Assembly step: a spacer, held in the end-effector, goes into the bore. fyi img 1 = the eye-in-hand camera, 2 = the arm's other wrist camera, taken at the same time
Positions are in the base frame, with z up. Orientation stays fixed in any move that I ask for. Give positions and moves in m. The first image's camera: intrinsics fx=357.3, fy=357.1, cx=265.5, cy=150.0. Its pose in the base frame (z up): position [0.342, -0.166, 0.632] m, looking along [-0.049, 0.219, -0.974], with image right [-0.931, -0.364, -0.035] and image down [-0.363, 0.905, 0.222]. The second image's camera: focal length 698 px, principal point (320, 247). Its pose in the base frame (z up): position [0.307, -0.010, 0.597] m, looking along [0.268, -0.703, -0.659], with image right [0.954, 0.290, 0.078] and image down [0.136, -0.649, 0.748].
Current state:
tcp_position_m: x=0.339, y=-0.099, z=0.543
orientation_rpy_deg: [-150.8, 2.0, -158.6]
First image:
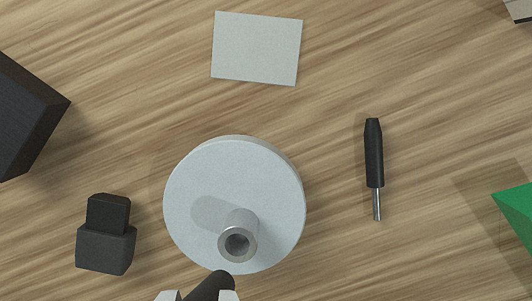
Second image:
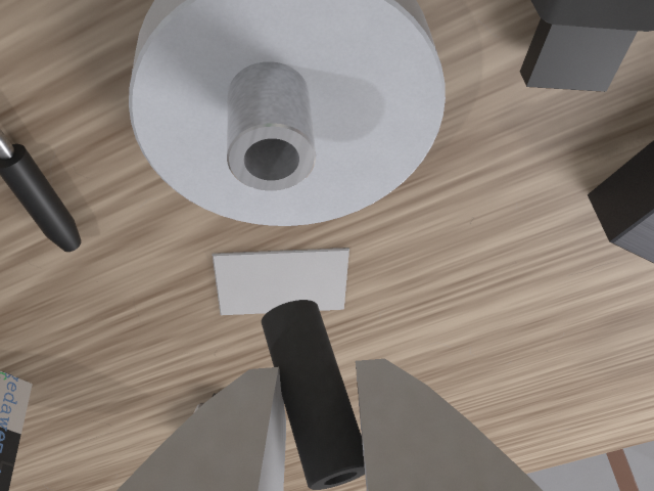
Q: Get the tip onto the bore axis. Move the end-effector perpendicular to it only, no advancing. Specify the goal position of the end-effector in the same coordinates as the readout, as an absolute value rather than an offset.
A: x=0.336, y=-0.096, z=0.543
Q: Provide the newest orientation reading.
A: [-150.8, 2.0, -158.6]
